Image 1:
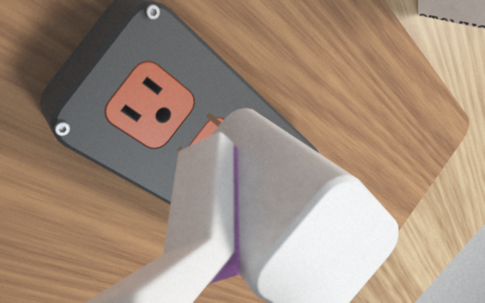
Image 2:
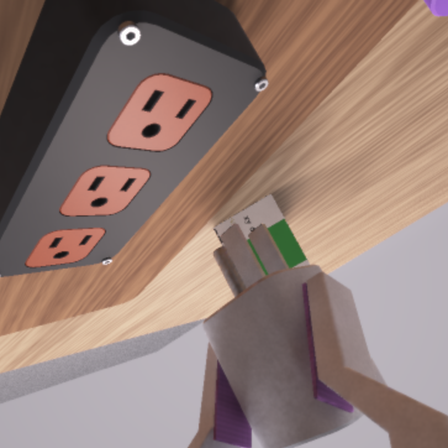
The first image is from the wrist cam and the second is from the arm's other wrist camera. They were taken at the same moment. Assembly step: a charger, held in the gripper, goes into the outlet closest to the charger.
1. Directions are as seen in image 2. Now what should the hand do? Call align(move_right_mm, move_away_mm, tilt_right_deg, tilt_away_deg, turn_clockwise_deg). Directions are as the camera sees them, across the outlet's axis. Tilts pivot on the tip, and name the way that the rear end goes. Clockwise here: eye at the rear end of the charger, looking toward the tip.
align(-1.8, -2.3, 0, 2, -2)
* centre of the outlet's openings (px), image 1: (152, 107)
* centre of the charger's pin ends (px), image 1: (210, 145)
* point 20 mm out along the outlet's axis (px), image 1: (173, 125)
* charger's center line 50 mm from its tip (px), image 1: (311, 237)
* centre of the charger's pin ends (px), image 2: (231, 238)
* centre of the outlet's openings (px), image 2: (161, 117)
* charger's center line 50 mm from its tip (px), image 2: (313, 395)
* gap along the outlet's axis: 43.6 mm
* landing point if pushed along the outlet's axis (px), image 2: (168, 118)
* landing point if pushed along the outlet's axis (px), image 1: (156, 100)

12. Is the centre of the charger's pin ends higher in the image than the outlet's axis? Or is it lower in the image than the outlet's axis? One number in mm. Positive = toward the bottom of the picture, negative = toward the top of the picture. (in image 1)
-2.1

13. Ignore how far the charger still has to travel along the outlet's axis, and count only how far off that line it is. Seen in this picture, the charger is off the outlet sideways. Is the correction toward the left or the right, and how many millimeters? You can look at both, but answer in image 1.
Toward the left, 2.1 mm
